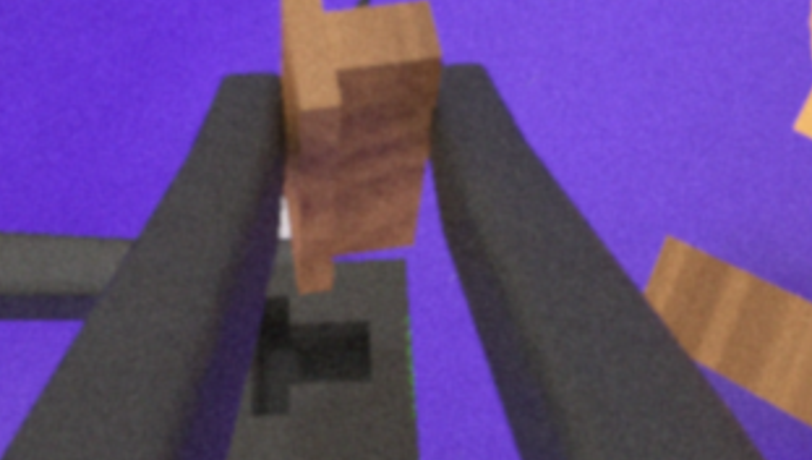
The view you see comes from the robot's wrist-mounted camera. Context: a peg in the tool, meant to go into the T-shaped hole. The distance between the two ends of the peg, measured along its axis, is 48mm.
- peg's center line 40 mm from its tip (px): (360, 75)

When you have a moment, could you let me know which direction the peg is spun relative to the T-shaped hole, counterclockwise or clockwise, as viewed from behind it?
Counterclockwise

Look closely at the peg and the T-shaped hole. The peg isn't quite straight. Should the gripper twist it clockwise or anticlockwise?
clockwise

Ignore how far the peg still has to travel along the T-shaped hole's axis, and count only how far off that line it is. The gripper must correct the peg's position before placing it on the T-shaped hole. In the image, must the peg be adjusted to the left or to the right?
To the left

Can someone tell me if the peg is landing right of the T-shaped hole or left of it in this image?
It's landing right of it.
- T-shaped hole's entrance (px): (310, 352)

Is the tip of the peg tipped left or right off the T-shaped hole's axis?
left

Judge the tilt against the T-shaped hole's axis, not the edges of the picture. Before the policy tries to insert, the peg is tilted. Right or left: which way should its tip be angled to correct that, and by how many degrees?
Right, 3 degrees

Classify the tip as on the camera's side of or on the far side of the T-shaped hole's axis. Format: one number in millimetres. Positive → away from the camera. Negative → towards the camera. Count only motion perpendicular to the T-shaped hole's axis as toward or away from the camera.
6

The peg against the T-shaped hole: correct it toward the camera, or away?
toward the camera
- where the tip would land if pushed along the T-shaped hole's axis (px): (354, 306)
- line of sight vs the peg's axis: 26°
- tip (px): (350, 228)
